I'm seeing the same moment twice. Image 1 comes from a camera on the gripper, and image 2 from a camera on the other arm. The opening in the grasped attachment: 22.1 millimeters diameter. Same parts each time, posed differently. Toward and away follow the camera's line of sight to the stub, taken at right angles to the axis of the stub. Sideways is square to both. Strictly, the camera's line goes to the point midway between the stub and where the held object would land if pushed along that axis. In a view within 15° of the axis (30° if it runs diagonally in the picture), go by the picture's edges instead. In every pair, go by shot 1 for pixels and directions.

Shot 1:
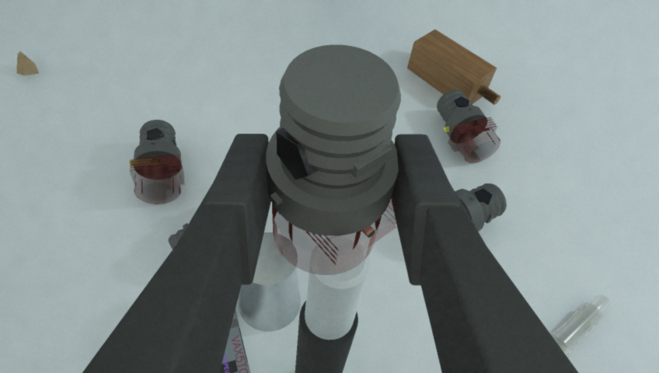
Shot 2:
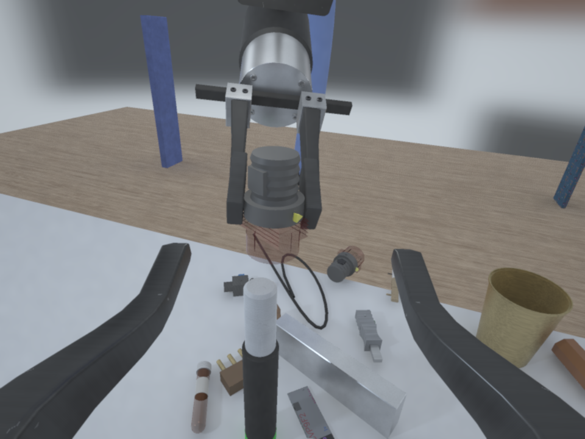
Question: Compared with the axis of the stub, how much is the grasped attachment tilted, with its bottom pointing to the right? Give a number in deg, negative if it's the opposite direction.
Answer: 1

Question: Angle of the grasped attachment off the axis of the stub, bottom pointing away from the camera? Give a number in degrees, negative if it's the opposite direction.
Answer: 0

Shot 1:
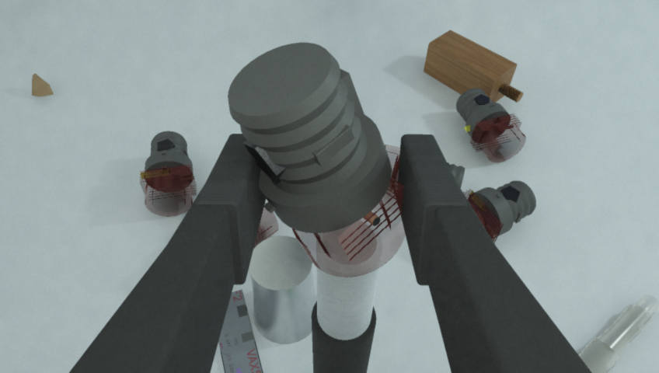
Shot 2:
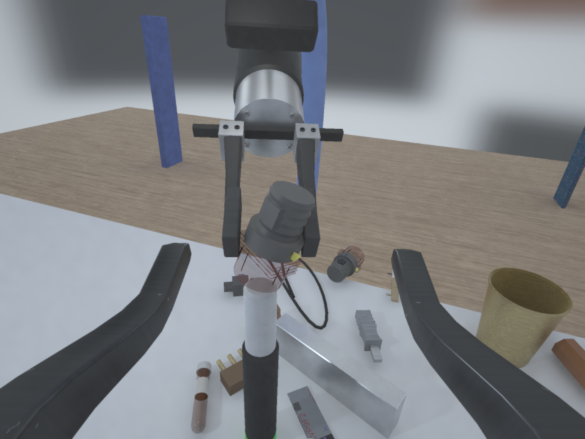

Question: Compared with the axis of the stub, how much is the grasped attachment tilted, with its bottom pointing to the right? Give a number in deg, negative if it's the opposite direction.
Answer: 19

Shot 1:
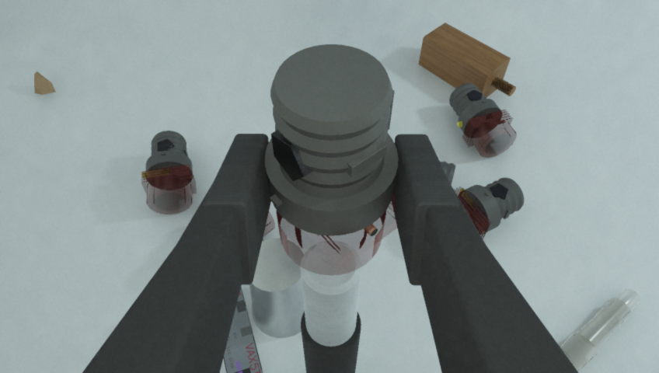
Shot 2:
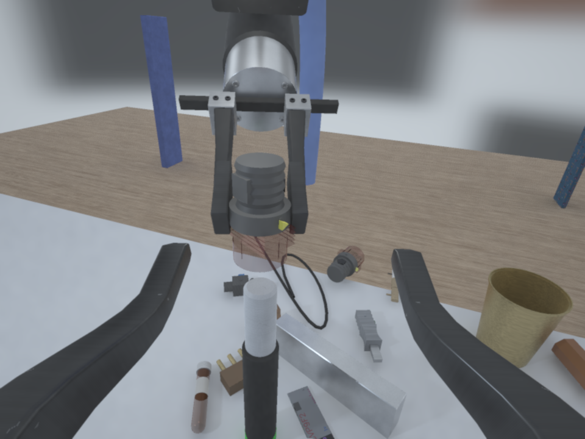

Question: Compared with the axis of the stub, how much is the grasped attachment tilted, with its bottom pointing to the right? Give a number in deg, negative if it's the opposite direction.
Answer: 0

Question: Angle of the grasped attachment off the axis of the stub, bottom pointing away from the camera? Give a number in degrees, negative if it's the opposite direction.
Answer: 0

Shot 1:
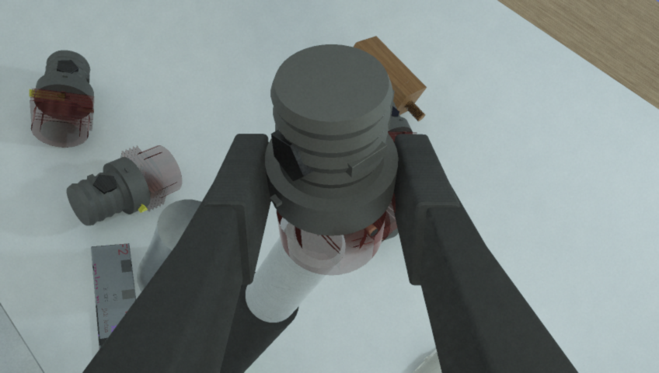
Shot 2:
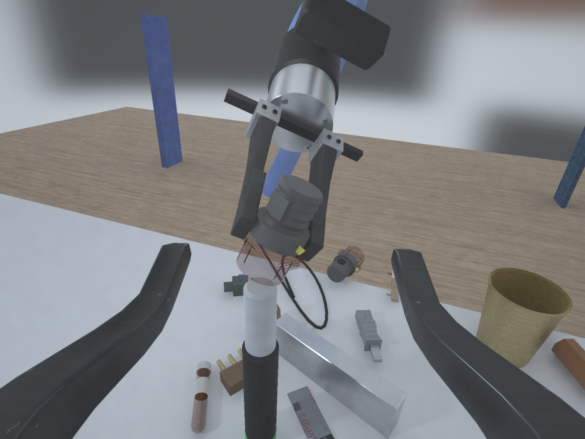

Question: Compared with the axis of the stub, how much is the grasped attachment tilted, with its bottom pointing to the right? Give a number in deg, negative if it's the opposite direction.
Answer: 19

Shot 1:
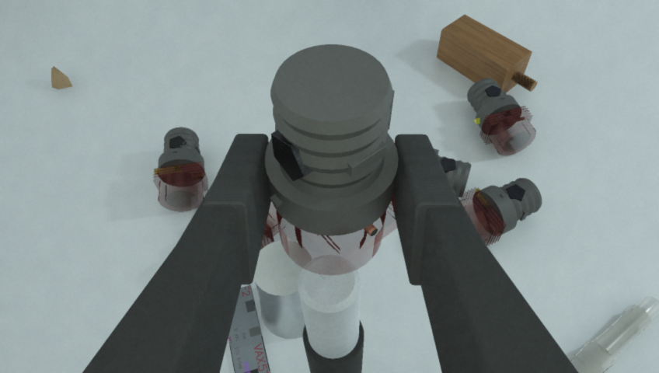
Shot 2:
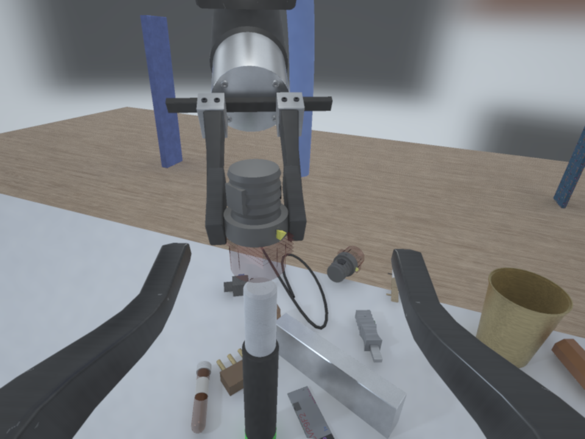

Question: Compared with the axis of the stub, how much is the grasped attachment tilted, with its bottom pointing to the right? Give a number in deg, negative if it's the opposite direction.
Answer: -2

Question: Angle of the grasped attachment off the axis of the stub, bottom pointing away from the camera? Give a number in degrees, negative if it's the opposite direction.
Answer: -2
